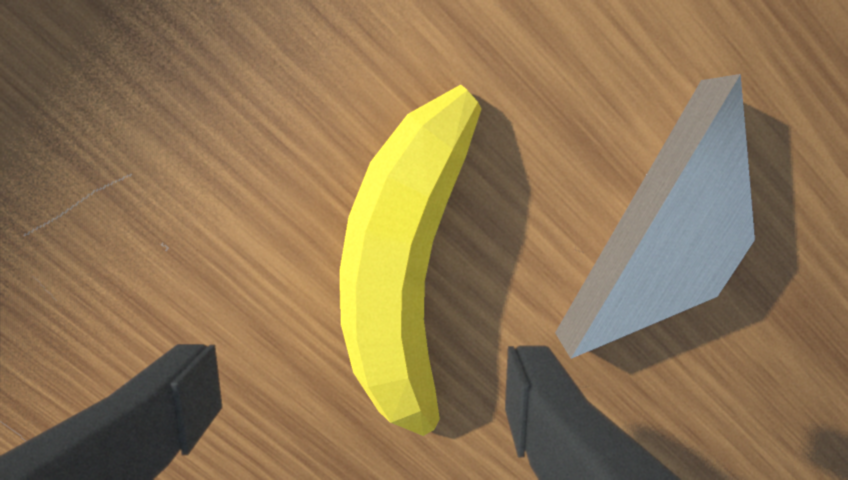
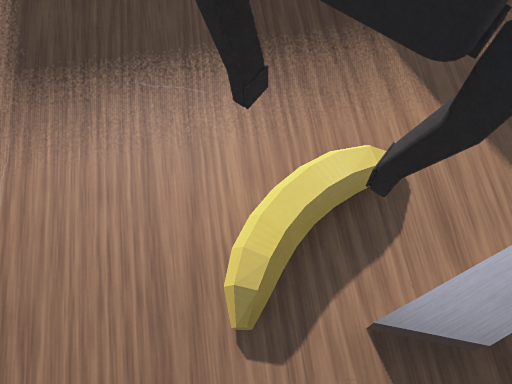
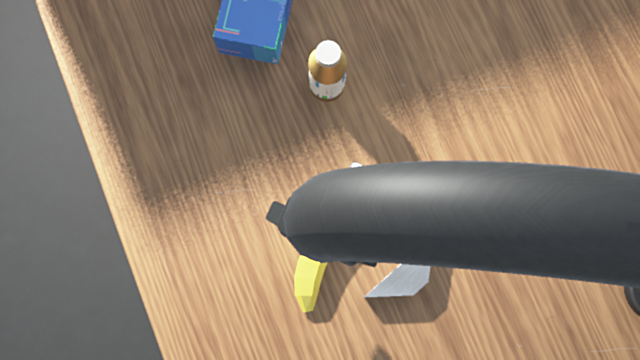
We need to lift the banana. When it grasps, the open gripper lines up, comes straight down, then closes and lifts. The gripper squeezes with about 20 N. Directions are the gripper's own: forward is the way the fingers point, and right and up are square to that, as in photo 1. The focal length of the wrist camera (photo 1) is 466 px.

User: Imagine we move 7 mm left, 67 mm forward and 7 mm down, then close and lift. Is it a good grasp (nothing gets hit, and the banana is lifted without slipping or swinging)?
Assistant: No.

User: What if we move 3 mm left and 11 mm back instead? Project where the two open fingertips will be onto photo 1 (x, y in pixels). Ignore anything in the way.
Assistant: (184, 402) and (500, 404)

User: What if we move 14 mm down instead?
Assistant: (225, 427) and (503, 428)
